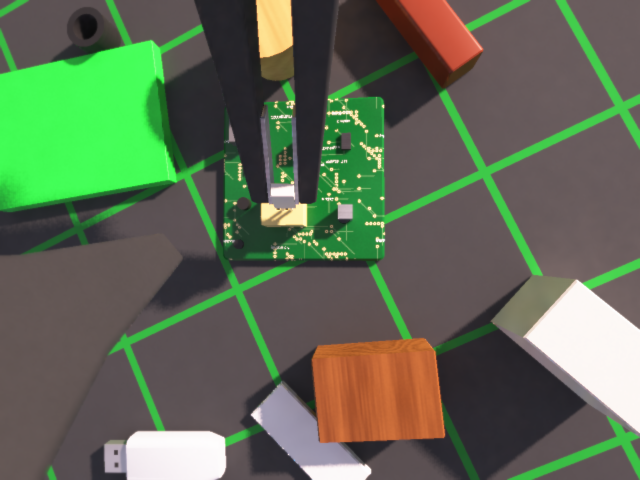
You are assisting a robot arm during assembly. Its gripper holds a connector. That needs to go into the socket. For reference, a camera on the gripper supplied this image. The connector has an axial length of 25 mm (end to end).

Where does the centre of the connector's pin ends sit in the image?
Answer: [287, 209]

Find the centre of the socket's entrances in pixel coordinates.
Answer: [282, 208]

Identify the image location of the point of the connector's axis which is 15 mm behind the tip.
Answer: [284, 198]

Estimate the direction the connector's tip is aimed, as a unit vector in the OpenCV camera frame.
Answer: [0.01, 0.19, 0.98]

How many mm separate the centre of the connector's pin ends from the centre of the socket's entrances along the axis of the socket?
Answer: Unclear when looking along the axis: probably 0 to 12 mm. A side view would help.

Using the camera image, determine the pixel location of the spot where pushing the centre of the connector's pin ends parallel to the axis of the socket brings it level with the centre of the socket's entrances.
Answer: [287, 209]

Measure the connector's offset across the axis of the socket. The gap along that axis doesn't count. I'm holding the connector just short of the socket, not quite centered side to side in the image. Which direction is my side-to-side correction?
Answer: Leftward.

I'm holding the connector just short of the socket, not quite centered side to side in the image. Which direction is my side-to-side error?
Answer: Rightward.

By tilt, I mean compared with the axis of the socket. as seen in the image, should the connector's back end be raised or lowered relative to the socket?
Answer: it should be lowered.

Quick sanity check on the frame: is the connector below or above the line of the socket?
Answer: Below

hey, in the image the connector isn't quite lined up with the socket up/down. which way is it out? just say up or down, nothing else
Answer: down
